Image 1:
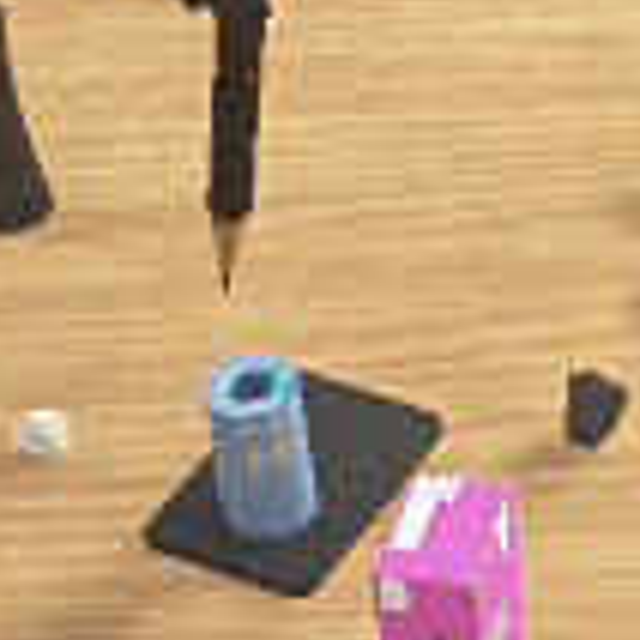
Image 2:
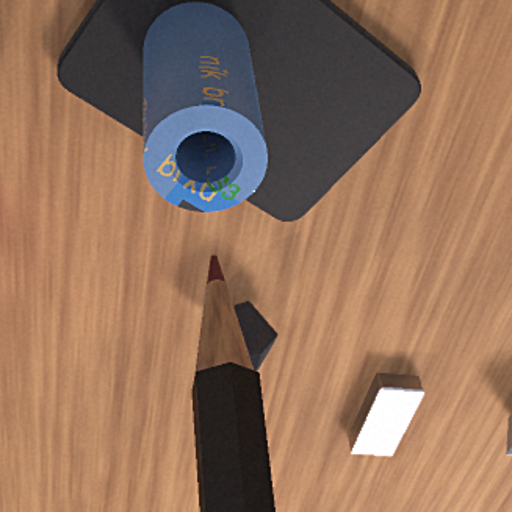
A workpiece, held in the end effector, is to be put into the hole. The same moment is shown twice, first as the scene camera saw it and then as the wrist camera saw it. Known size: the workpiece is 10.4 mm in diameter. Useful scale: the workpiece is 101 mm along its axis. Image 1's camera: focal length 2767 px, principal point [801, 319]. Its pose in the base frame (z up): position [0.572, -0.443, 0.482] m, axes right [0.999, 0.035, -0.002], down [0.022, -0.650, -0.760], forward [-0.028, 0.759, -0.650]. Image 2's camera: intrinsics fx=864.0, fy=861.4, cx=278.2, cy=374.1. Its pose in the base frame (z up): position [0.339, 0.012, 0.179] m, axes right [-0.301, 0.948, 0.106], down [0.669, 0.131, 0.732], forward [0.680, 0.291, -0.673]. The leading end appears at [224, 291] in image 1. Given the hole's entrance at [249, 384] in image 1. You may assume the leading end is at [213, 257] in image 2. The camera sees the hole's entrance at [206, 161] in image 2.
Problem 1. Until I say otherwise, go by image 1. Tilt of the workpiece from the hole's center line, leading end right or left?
Left
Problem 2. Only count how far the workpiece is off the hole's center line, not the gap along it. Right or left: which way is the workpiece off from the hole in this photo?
It's off to the left.
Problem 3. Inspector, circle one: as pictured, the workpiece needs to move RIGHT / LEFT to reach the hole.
Right
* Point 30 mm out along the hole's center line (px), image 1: [232, 286]
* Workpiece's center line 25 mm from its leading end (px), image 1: [230, 203]
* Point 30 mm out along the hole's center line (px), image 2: [215, 268]
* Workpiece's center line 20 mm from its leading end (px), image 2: [223, 363]
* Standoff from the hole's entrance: 29.2 mm
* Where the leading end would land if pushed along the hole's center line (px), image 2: [204, 152]
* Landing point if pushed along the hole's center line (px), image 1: [241, 385]
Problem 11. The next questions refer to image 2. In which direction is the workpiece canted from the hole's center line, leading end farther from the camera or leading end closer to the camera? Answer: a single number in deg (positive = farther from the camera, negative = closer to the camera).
-10.4
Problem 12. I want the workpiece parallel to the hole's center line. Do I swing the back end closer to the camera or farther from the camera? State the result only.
Closer
